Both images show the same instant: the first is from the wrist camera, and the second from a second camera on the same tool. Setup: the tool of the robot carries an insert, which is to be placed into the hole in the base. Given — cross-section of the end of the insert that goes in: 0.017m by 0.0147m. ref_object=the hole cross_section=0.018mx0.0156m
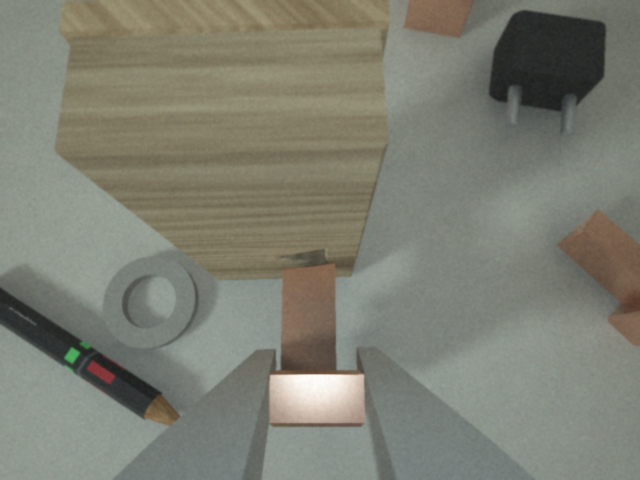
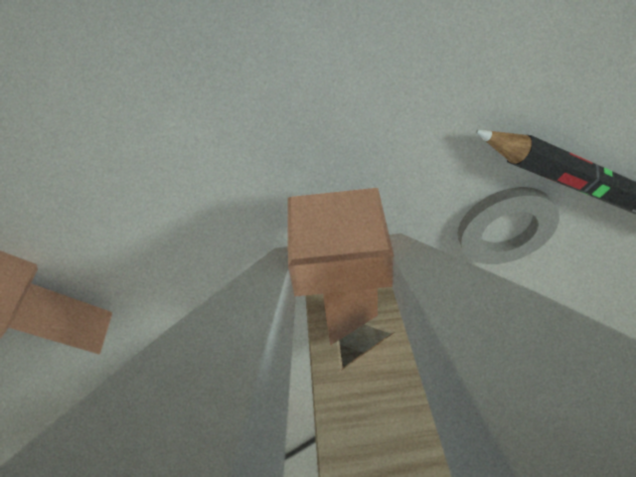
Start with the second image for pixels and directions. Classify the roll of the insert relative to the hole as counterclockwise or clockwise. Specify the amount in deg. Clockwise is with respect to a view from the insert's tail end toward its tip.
clockwise, 1°
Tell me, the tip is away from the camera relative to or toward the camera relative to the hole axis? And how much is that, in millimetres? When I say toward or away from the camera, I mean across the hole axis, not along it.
away, 4.9 mm
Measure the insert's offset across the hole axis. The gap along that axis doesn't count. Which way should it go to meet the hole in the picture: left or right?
Right
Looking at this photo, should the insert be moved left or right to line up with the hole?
It should be moved right.
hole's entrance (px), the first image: (306, 257)
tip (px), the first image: (316, 269)
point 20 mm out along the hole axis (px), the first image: (307, 331)
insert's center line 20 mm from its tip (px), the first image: (316, 340)
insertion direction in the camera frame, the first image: [-0.02, -0.96, 0.27]
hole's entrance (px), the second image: (356, 336)
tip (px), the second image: (344, 319)
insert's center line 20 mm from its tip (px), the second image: (341, 277)
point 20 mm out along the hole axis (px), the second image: (352, 296)
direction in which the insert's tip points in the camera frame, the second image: [0.09, 0.69, 0.71]
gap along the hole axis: 2.1 mm
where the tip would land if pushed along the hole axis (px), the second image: (345, 323)
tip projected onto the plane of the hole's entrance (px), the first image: (316, 261)
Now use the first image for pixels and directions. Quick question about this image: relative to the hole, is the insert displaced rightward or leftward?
It's displaced rightward.
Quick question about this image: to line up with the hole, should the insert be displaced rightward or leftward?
It should be displaced leftward.
